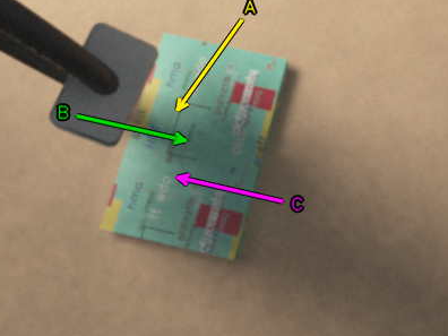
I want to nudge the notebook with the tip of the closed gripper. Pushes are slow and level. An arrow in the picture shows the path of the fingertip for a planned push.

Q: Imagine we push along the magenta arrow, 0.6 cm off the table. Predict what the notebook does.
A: It slides, and turns clockwise by about 30° (seen from above).
